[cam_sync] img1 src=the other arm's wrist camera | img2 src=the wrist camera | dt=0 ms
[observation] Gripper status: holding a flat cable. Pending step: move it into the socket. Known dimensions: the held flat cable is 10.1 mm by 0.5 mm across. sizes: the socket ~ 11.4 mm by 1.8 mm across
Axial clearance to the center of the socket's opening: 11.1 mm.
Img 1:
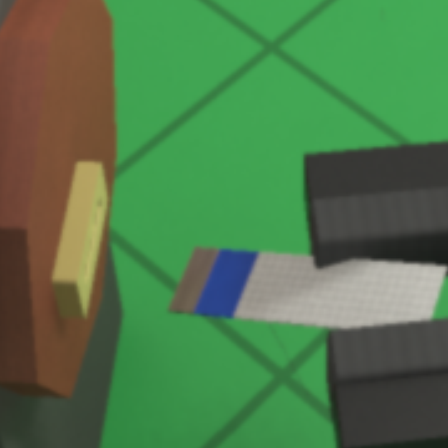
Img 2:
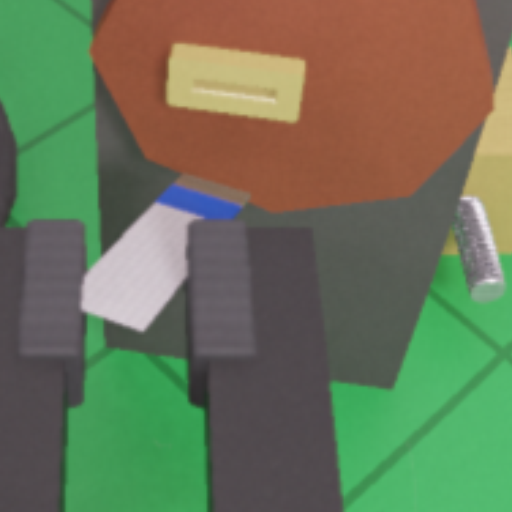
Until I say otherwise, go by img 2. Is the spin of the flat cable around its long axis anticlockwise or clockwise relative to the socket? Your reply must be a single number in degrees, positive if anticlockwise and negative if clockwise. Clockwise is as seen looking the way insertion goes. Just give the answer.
0
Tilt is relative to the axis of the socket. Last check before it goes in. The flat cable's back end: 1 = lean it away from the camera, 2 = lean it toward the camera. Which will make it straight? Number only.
1
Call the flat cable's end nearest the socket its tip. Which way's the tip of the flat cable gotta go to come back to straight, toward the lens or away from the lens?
Toward
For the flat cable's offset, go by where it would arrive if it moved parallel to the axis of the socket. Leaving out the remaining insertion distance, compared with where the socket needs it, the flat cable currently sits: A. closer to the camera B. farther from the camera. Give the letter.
B
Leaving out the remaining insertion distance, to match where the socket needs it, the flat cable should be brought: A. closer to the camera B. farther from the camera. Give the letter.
A
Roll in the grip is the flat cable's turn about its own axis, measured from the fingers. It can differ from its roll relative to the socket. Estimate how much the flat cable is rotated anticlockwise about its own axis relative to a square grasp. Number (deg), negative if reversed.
-7
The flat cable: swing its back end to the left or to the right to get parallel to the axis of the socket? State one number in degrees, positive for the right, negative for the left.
16
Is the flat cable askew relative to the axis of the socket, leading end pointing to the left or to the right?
Right
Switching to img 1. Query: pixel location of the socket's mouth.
(93, 239)
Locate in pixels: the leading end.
(182, 279)
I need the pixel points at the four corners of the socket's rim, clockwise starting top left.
(99, 199), (101, 207), (86, 281), (85, 273)
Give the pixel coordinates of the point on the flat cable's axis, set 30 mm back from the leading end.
(385, 297)
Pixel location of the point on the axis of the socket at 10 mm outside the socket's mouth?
(170, 243)
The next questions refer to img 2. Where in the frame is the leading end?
(216, 184)
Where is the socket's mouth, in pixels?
(234, 90)
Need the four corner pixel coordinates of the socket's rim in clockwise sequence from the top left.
(193, 80), (275, 91), (274, 100), (193, 89)
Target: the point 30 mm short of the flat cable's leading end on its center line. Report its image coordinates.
(127, 286)
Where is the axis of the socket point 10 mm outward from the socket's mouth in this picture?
(225, 141)
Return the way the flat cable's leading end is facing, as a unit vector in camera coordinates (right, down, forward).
[0.40, -0.47, 0.78]
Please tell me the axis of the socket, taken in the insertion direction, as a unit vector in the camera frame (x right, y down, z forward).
[0.18, -0.80, 0.58]
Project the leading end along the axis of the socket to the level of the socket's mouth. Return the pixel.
(226, 128)
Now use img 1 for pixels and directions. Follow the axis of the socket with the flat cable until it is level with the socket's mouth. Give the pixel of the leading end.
(98, 274)
